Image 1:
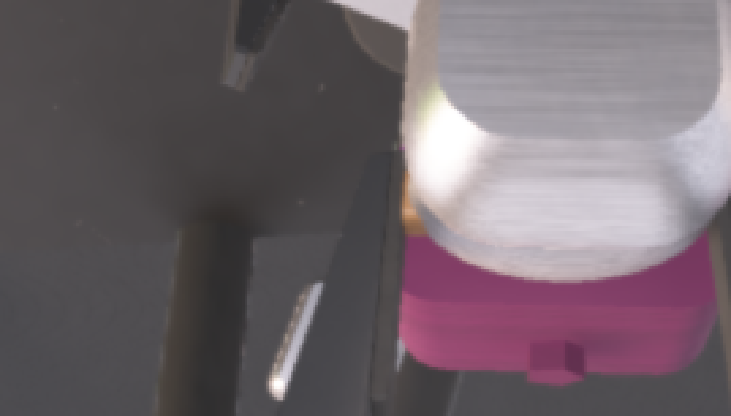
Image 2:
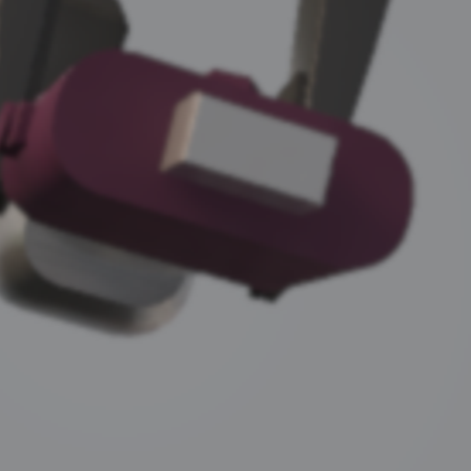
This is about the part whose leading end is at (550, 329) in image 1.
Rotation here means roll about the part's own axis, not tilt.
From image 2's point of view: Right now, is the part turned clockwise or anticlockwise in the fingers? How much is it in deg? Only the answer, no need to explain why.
1° anticlockwise

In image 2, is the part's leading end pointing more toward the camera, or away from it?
toward
